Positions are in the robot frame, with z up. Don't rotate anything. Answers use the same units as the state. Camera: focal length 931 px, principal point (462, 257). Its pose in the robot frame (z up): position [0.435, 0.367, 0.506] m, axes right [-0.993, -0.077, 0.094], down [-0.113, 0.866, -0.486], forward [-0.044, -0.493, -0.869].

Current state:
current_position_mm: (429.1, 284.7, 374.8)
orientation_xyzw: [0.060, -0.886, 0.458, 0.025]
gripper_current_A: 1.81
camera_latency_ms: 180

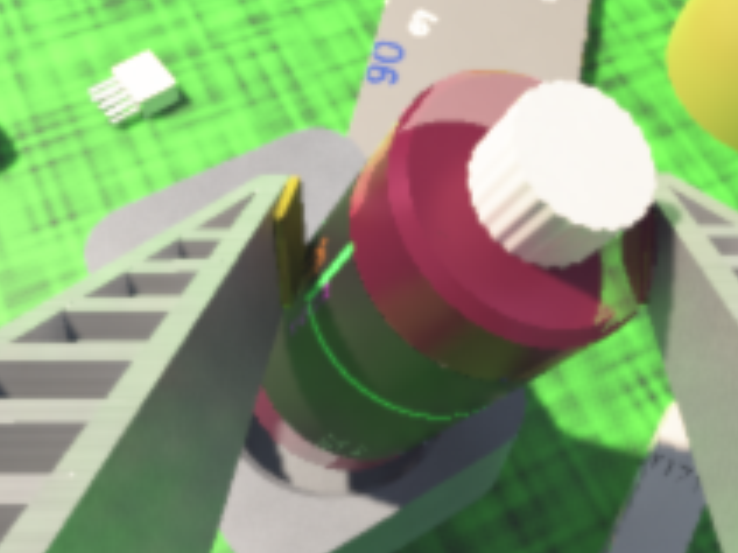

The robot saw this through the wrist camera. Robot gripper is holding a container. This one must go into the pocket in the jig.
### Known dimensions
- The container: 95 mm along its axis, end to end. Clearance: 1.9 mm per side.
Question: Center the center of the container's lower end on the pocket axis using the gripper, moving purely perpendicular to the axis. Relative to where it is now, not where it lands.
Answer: (1.1, 0.1, 0.0)
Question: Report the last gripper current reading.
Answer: 1.81 A
